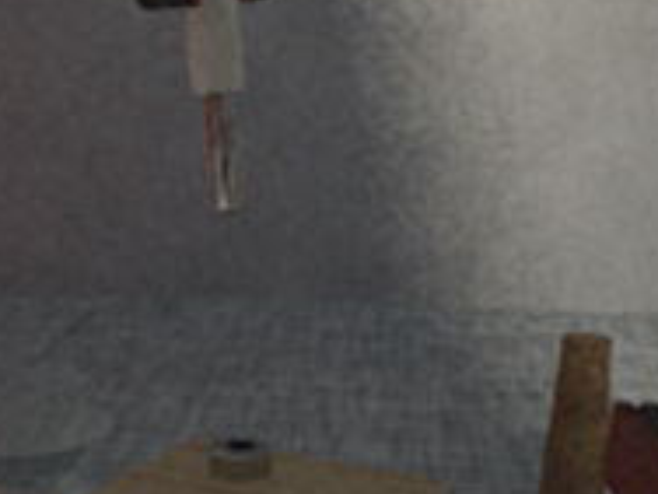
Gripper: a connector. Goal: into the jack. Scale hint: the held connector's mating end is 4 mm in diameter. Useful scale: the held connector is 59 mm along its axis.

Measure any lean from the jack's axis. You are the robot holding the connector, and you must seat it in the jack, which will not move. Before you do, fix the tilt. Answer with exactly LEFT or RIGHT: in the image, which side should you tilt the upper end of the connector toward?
RIGHT

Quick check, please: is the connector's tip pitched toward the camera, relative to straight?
No

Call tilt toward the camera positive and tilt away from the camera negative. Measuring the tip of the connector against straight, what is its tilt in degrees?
-5°

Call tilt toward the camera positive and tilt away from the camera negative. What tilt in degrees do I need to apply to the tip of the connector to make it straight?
+5°

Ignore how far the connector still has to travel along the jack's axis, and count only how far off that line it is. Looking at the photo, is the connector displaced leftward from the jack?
Yes

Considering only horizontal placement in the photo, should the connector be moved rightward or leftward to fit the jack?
It should be moved rightward.
